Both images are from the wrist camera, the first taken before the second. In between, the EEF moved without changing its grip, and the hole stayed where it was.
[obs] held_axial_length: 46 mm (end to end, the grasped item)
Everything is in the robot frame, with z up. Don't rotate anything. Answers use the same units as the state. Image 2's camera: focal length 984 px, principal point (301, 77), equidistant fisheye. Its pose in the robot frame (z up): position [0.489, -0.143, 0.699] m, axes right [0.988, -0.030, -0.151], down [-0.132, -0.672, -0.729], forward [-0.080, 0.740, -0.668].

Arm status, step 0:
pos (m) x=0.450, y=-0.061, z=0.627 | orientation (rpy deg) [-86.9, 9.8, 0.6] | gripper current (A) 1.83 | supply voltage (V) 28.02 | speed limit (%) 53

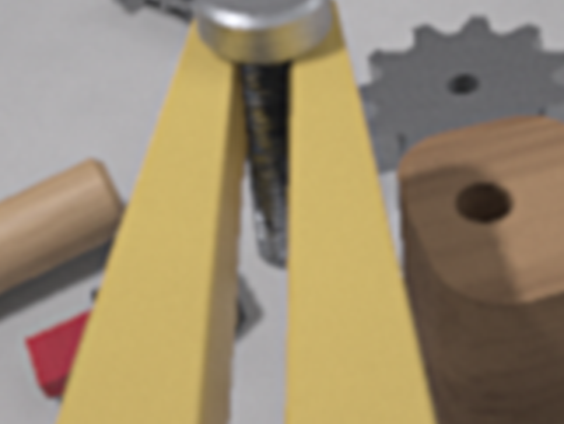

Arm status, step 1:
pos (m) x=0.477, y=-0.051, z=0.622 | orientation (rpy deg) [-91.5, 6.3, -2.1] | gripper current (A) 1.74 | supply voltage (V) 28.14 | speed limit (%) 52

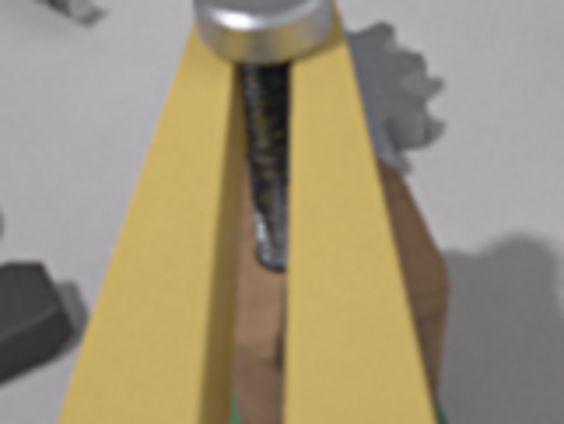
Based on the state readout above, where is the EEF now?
x=0.477, y=-0.051, z=0.622
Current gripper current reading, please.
1.74 A
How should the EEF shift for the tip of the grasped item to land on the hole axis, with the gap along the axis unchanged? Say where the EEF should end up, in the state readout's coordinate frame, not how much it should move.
x=0.477, y=-0.051, z=0.622
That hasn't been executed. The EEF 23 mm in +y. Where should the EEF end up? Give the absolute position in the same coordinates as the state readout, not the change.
x=0.477, y=-0.028, z=0.622
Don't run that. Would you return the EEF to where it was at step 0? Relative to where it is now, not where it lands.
x=-0.027, y=-0.010, z=0.005
